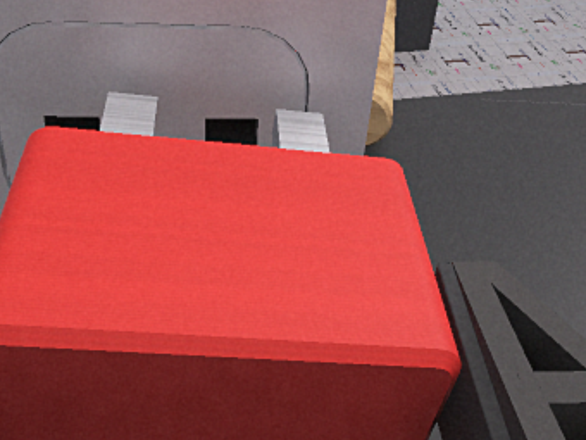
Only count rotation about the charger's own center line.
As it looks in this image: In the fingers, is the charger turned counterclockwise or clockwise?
clockwise
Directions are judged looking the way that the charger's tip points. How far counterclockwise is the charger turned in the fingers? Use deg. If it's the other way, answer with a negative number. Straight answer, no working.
-6.1
